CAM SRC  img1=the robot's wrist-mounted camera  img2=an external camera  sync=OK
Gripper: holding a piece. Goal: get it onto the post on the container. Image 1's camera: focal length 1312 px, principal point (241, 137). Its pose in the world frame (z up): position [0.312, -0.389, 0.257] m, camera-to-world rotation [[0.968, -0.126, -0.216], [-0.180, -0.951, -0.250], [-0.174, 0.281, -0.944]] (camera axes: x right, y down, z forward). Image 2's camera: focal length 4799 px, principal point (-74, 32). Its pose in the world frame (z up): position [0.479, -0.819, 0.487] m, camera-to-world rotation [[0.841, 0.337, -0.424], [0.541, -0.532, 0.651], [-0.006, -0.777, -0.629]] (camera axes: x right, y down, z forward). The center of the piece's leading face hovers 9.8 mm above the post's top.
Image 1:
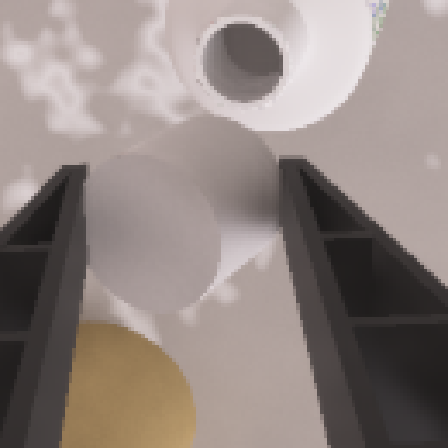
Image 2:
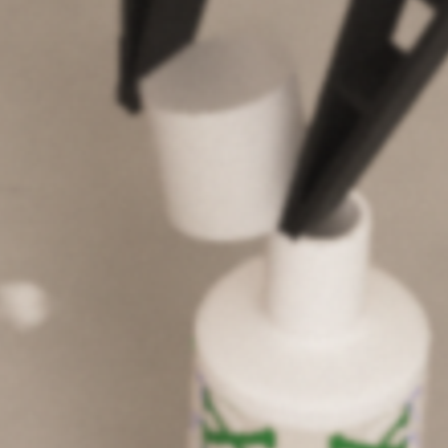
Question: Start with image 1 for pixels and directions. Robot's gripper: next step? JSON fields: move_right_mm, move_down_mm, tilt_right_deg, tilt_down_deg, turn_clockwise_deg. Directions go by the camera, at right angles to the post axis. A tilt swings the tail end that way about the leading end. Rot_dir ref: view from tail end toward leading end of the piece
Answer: {"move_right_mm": 1.3, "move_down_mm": -13.3, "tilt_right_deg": 16, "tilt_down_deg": 0, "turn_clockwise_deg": 0}
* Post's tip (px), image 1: (242, 63)
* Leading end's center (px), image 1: (218, 187)
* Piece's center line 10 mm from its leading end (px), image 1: (178, 213)
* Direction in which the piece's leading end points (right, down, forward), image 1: [0.44, -0.26, 0.86]
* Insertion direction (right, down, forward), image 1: [0.17, -0.28, 0.94]
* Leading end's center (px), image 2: (243, 200)
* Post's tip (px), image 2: (319, 212)
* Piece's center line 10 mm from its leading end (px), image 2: (228, 128)
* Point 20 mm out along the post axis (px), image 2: (326, 87)
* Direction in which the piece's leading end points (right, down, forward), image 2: [0.21, 0.86, 0.46]
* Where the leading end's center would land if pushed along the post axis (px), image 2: (240, 261)
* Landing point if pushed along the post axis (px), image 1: (232, 163)
